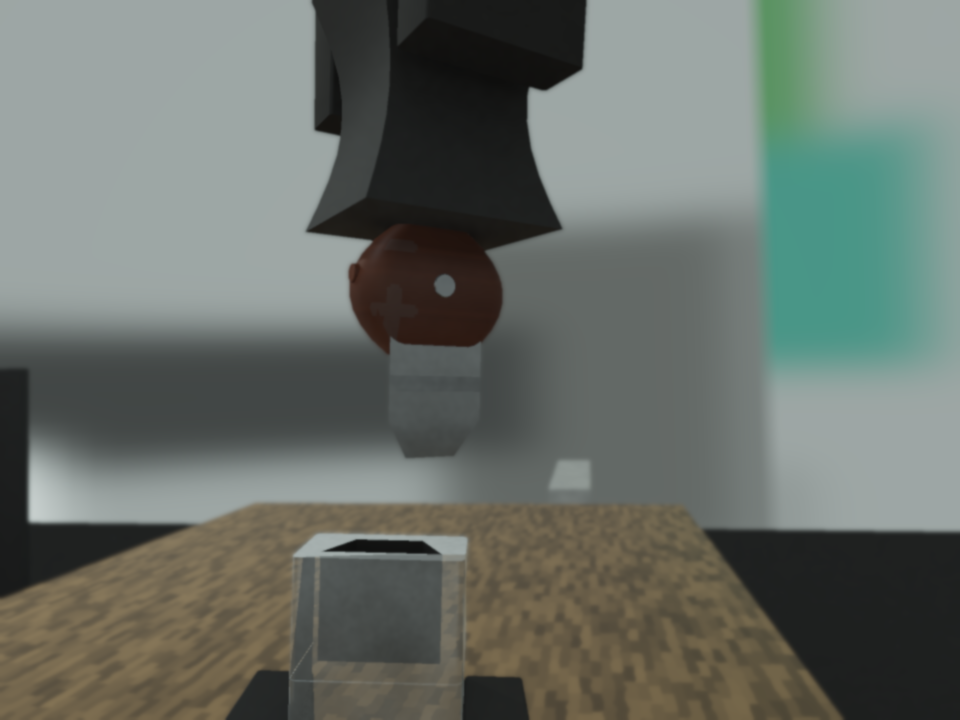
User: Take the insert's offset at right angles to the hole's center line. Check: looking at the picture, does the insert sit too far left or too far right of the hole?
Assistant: Too far right
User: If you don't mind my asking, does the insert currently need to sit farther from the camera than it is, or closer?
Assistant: closer
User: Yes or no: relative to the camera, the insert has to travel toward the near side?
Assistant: Yes
